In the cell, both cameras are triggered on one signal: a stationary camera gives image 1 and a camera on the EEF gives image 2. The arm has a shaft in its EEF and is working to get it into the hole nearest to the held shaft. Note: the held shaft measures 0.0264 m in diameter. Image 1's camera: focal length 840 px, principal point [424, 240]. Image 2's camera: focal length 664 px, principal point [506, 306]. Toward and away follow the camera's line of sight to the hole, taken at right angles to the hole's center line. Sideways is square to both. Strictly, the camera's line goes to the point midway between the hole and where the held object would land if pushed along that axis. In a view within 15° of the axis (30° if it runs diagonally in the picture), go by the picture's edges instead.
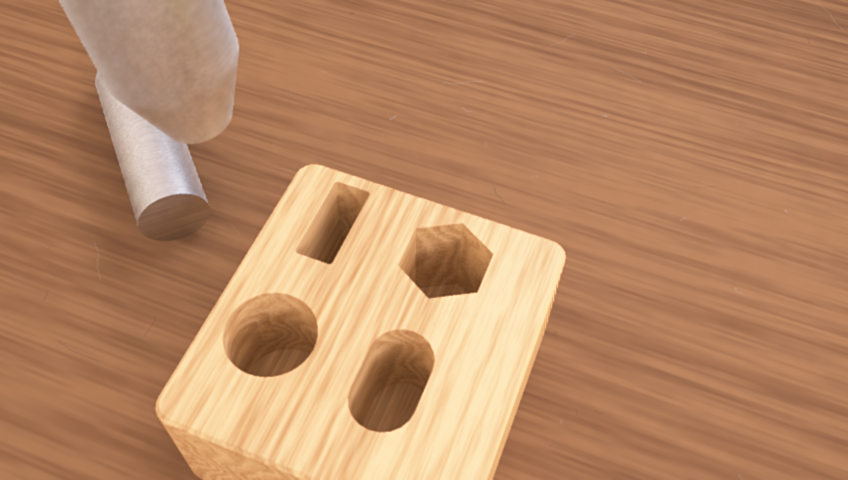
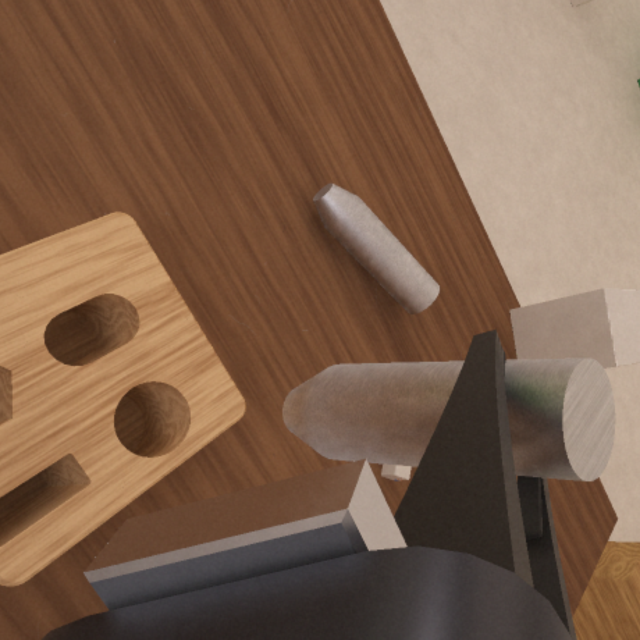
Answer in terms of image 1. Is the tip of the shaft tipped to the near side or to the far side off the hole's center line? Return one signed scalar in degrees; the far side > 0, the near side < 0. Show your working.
Tip at [198, 118]
20 mm back along its center line: [164, 43]
If it were straight, that would be at [177, 46]
The difference has a component of 6.6 px to the far side
At about 3.62 px/mm, that's 6.6 / 3.62 = 1.8 mm
Its rear end leans asin(1.8 / 20) = 5° that way, so its tip points to the near side
Final answer: -5

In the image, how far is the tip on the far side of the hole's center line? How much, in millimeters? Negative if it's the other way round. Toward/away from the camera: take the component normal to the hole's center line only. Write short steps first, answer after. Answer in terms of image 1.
Image 1: tip at [198, 118], hole at [270, 333]
Image 2: tip at [302, 410], hole at [154, 419]
Let g be the gap along the axis, d the offset away from image 1's camera, and s the offset to the right in image 1
s ≈ -1.9 mm
In image 1 it looks 47.2 mm out along the axis: 0.49 g + 0.87 d + 0.01 s = 47.2
In image 2 it looks 38.0 mm out along the axis: 0.43 g - 0.36 d - 0.83 s = 38.0
Solving: g = 88.4 mm, d = 4.5 mm
Final answer: 4.5
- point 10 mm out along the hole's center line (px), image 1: [265, 317]
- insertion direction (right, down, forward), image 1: [-0.02, 0.56, 0.83]
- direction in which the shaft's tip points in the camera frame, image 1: [0.11, 0.60, 0.79]
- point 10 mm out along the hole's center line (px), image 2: [167, 416]
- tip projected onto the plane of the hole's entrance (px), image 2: [155, 433]
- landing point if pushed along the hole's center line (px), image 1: [260, 321]

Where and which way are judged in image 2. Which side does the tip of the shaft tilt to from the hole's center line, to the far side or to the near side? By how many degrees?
near side, 4°

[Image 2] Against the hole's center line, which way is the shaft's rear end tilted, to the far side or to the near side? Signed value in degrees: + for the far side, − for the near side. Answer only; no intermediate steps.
4
